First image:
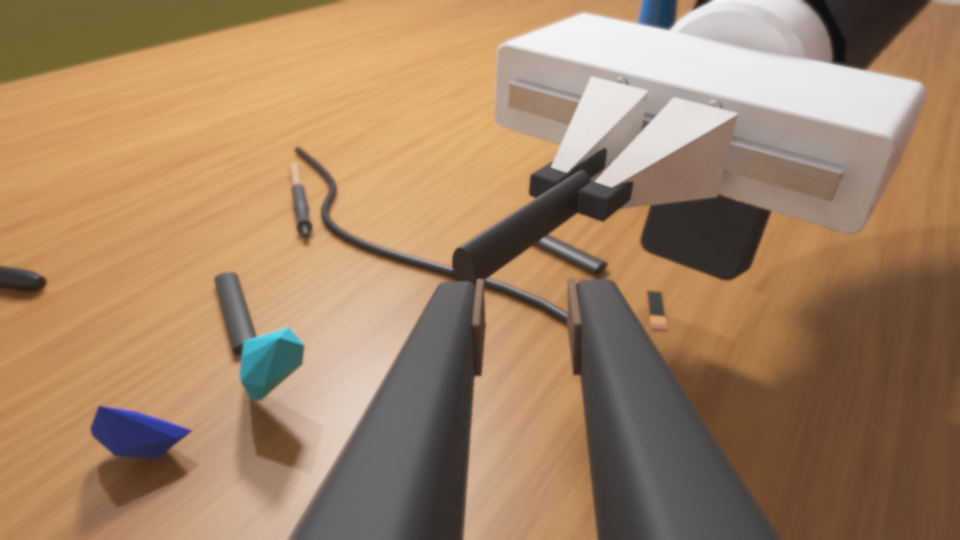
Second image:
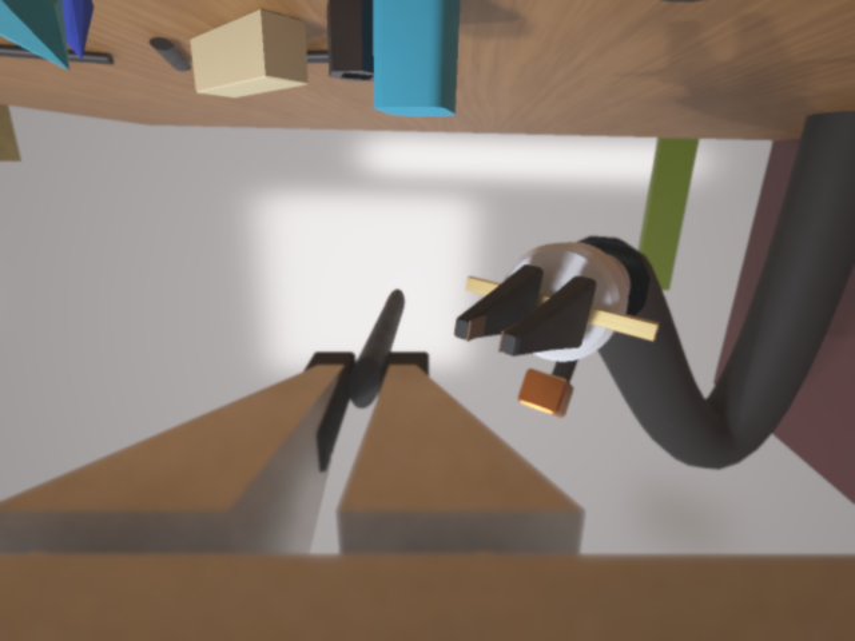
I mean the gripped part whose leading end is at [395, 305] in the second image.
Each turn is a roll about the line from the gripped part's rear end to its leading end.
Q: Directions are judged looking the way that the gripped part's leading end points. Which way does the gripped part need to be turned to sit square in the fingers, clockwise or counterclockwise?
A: Counterclockwise

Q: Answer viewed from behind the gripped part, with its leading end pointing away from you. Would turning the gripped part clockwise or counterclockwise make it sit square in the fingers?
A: Counterclockwise

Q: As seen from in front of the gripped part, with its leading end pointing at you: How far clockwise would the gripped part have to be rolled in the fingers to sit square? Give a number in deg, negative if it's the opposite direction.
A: 12.0

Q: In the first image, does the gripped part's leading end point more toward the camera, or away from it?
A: Toward

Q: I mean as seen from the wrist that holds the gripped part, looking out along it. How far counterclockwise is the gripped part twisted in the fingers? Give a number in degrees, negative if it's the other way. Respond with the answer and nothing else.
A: -12.0
